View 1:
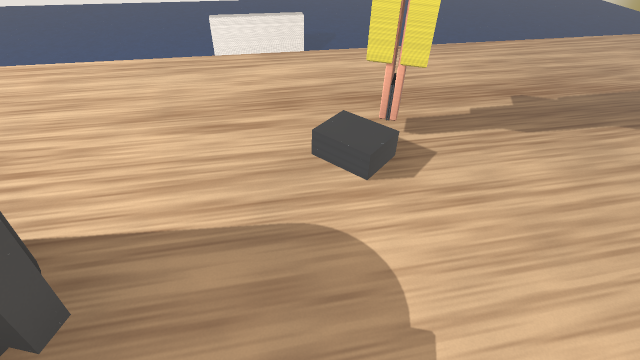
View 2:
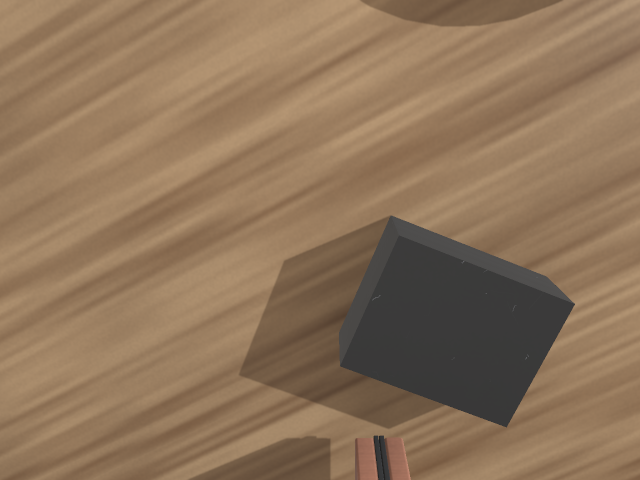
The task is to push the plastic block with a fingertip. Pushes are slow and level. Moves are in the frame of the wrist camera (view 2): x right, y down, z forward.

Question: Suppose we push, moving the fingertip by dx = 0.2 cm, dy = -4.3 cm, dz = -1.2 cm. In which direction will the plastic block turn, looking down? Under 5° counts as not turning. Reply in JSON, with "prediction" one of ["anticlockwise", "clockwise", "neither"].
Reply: {"prediction": "clockwise"}
